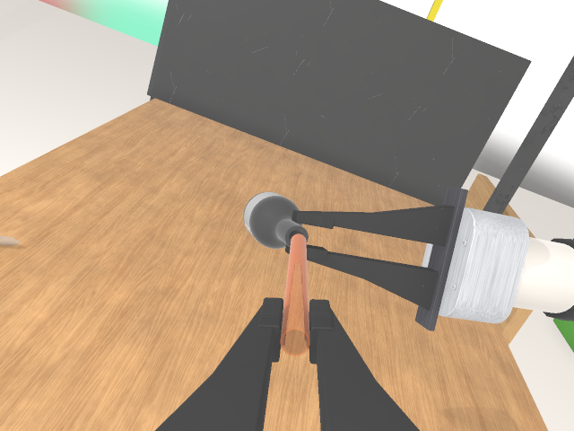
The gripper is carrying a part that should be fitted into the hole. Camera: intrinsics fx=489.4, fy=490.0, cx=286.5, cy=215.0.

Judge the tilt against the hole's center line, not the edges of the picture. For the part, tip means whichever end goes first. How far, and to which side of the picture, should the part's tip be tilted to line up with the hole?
15° to the left
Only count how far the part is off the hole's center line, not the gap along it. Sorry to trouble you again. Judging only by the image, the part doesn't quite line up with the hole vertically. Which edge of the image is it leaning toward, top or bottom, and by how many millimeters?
Bottom, 2 mm
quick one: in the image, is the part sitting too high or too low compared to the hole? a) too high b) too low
b
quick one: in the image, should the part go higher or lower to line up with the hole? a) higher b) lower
a
